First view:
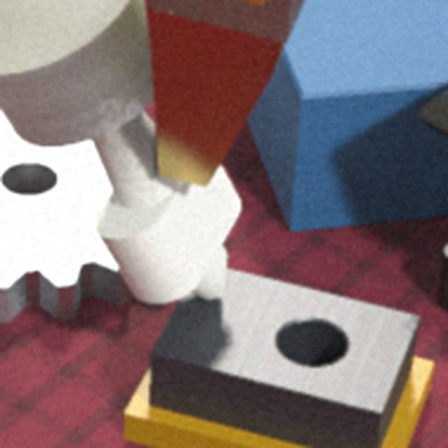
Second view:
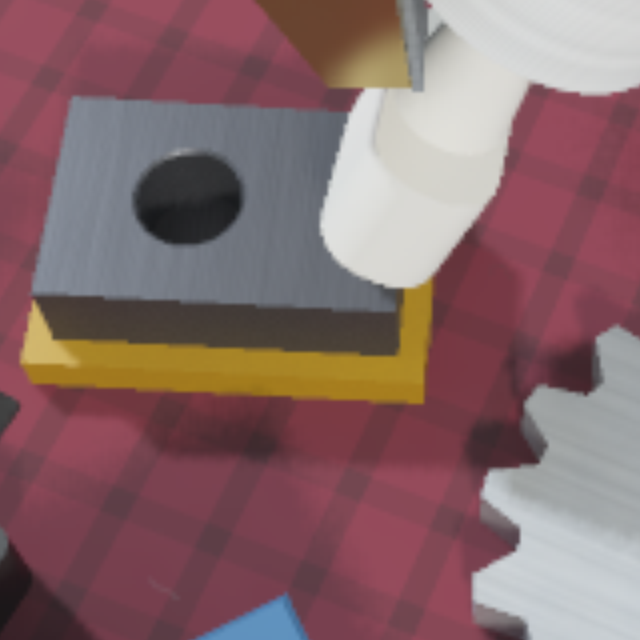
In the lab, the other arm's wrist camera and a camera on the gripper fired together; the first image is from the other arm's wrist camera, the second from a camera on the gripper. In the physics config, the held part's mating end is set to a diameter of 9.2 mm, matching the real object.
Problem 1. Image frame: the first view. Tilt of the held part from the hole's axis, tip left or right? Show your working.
Tip at (213, 290)
50 mm back along its center line: (66, 39)
If it were straight, that would be at (228, 8)
The difference has a component of 159.3 px left
At about 7.36 px/mm, that's 159.3 / 7.36 = 21.6 mm
Its top leans asin(21.6 / 50) = 26° that way, so its tip points right
Answer: Right

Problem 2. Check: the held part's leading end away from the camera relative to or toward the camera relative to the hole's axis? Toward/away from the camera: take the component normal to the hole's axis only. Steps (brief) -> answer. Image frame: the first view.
The first view: tip at (213, 290), hole at (312, 341)
The second view: tip at (355, 242), hole at (189, 196)
Let g be the gap along the axis, d the offset away from the first view's camera, and s the offset to the right in the first view
s ≈ -15.5 mm
In the first view it looks 6.3 mm out along the axis: 0.75 g + 0.66 d + 0.02 s = 6.3
In the second view it looks -8.7 mm out along the axis: 0.5 g - 0.86 d + 0.09 s = -8.7
Solving: g = 0.9 mm, d = 9.0 mm
Answer: Away

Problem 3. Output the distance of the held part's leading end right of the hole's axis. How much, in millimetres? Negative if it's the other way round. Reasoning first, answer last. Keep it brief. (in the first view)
Tip at (213, 290), hole at (312, 341)
Gap along the axis ≈ 1.0 mm
Pushed straight in, it lands at (212, 295)
Its miss has a component of 102.5 px left
Scale that way ≈ 6.63 px/mm
Offset = 102.5 / 6.63 = 15.5 mm
Answer: -15.5

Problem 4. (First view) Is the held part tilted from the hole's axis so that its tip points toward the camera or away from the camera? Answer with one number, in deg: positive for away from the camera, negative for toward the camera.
4
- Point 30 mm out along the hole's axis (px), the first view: (327, 180)
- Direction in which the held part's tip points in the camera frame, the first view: [0.38, 0.69, 0.62]
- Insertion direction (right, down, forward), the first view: [-0.06, 0.77, 0.64]
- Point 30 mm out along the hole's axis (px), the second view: (142, 27)
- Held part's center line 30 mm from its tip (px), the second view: (483, 56)
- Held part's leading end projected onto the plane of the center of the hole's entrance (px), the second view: (356, 247)

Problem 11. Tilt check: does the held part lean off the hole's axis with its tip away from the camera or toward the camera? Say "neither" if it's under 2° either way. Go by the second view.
Toward

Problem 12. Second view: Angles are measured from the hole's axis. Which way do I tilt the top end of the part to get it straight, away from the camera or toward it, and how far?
Toward the camera, 3 degrees

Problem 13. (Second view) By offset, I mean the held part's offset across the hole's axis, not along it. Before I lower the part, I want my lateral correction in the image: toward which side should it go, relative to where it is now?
The left.
